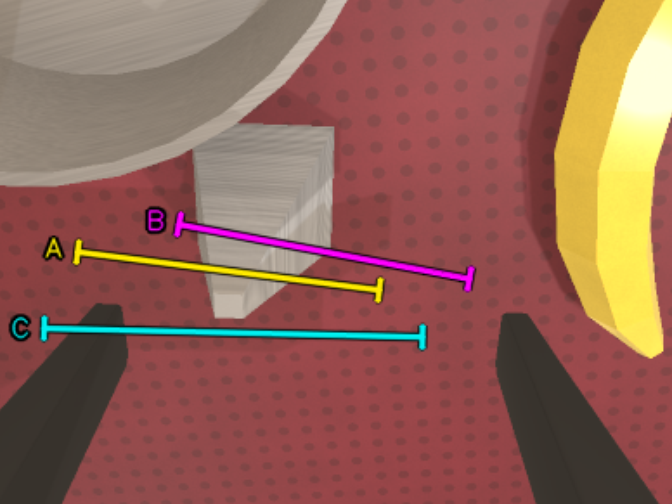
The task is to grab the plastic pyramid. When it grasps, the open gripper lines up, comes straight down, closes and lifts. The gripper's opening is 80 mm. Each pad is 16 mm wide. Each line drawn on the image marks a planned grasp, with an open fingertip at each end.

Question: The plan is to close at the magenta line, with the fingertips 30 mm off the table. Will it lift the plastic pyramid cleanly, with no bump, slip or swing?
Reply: Yes
